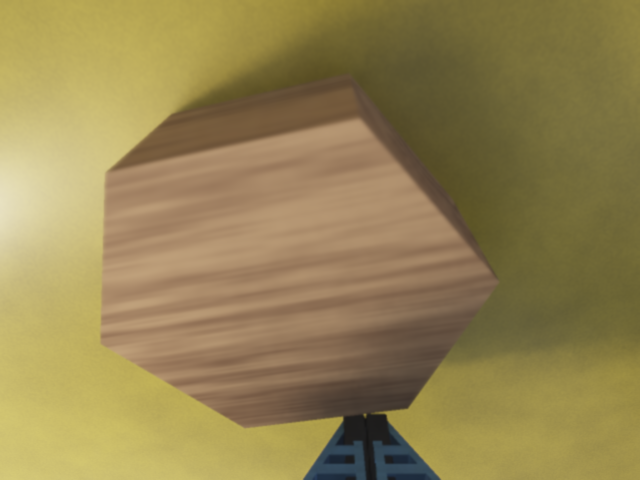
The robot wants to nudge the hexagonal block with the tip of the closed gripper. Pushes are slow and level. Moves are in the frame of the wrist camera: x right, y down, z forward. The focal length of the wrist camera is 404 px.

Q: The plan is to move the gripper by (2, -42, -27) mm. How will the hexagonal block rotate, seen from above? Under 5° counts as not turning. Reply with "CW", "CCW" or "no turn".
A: CCW

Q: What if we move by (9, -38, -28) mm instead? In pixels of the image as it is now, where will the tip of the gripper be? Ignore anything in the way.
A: (418, 315)

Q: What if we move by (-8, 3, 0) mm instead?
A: (336, 441)

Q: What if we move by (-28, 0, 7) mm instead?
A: (271, 418)

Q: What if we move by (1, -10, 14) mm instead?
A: (362, 379)

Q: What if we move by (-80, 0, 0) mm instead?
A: (88, 429)
